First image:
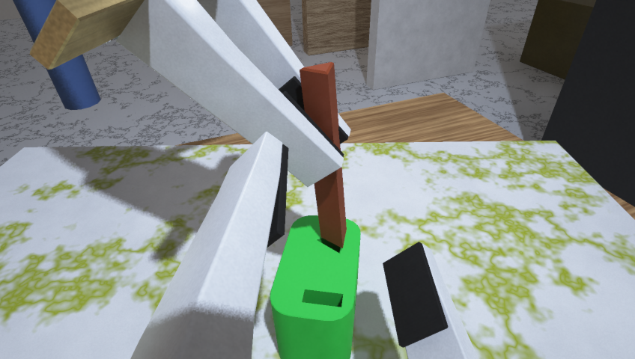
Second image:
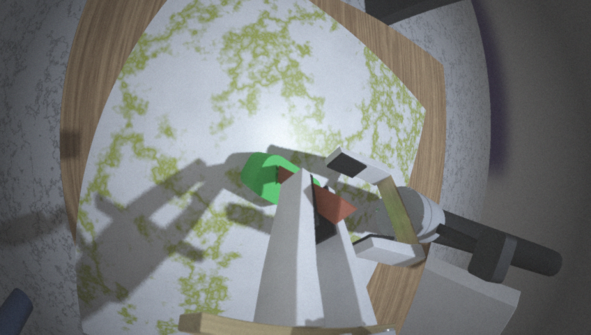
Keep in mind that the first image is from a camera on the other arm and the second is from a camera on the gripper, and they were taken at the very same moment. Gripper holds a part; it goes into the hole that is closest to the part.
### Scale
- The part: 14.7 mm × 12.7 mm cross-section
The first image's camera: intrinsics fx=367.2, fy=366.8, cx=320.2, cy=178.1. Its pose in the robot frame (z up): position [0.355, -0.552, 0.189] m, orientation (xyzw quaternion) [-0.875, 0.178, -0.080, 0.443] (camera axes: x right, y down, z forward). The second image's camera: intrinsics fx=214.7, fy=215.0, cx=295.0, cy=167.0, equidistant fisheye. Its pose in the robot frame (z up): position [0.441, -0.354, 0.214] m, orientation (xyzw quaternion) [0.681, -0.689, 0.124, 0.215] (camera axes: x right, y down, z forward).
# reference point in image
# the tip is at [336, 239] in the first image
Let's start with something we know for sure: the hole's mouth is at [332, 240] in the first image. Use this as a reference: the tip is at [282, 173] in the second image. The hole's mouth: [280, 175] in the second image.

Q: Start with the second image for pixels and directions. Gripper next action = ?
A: Tilt the part's rear end 4° up in the image and 3° away from the camera, pivoting on its tip. Shift the part 2 mm down in the image. Then push it straight in.
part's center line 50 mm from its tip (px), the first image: [328, 156]
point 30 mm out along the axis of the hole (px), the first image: [333, 196]
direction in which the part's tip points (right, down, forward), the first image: [0.10, 0.83, 0.55]
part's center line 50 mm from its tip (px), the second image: [308, 189]
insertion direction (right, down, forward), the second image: [-0.47, -0.12, 0.88]
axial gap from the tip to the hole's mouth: 2 mm
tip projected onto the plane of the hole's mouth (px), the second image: [281, 173]
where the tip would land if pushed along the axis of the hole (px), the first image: [336, 241]
